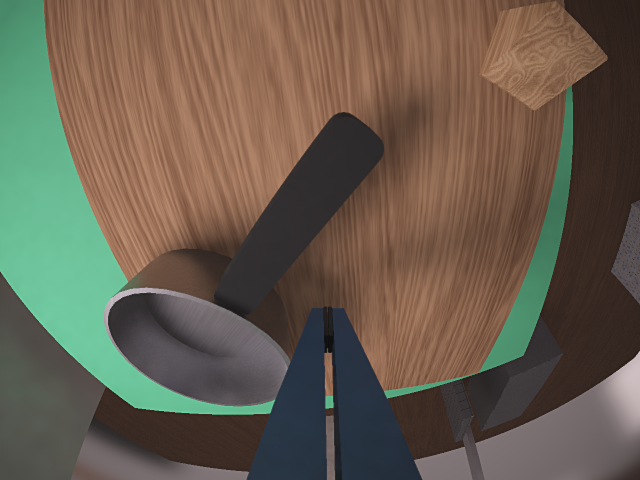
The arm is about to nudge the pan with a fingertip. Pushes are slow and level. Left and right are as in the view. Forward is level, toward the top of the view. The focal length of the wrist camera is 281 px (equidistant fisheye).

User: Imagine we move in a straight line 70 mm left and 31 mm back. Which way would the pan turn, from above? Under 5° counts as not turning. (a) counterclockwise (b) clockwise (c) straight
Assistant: c

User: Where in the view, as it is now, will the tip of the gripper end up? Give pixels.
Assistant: (217, 344)

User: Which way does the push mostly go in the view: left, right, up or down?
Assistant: left
